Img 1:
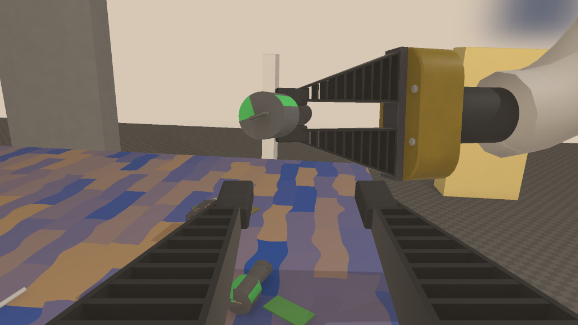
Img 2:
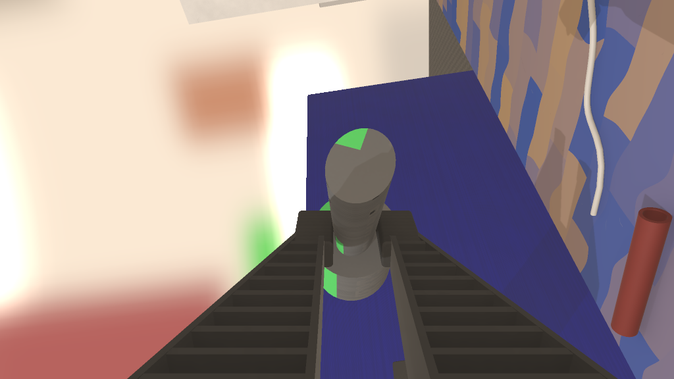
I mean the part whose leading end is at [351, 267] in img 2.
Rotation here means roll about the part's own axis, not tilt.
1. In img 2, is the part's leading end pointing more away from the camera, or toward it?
away
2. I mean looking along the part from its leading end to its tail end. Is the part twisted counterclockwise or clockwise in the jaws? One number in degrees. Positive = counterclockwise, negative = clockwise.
18
